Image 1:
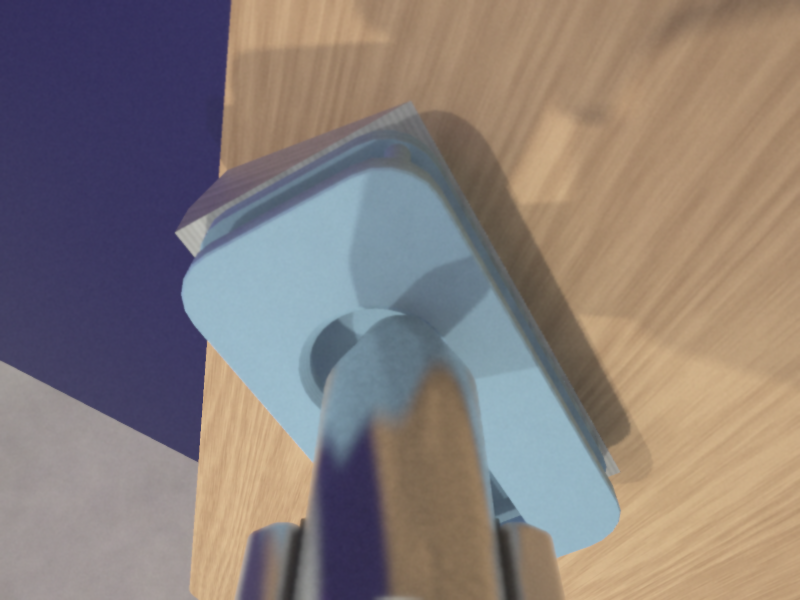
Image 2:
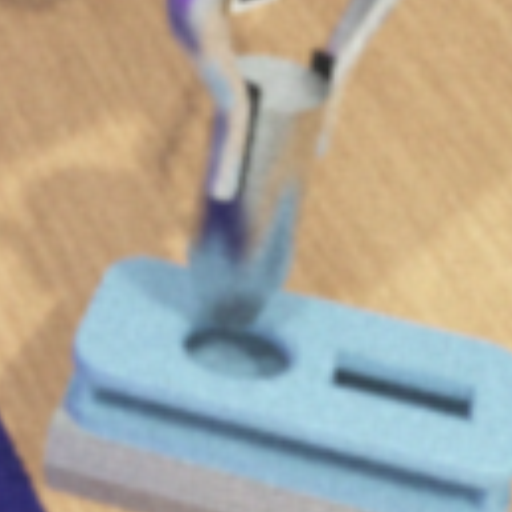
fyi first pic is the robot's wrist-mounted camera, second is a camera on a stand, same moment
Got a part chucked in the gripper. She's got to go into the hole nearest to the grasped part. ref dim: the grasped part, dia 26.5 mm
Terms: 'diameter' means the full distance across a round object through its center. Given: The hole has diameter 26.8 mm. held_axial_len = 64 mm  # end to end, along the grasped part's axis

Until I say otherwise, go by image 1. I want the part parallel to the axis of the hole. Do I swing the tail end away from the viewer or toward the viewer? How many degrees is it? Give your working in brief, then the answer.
If it were straight, the part would be seen about 36° from end-on
It's seen about 36° from end-on
Its tail end leans 36 - 36 = 0°
Final answer: 0 deg
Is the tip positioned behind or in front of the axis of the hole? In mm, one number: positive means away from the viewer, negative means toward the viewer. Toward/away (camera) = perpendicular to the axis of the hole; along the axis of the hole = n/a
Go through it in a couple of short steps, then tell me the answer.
Image 1: tip at x=400, y=346, hole at x=376, y=370
Image 2: tip at x=228, y=312, hole at x=237, y=342
Let g be the gap along the axis, d the offset away from image 1's camera, and s the offset to the right in image 1
s ≈ 4.7 mm
In image 1 it looks -4.9 mm out along the axis: 0.61 g + 0.79 d - 0.02 s = -4.9
In image 2 it looks 6.7 mm out along the axis: 0.83 g - 0.32 d + 0.46 s = 6.7
Solving: g = 2.4 mm, d = -7.9 mm
Final answer: -7.9
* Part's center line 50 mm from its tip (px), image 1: x=400, y=568
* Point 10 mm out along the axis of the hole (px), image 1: x=374, y=403
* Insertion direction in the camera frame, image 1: [0.00, -0.53, 0.85]
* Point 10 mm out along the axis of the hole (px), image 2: x=244, y=308
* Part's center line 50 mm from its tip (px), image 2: x=263, y=135
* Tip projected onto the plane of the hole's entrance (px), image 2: x=226, y=320
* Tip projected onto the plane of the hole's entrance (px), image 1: x=400, y=338
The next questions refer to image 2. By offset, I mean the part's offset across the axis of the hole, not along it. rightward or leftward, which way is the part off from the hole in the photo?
leftward
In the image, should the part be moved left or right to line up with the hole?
Right
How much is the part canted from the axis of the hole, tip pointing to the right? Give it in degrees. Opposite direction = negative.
0
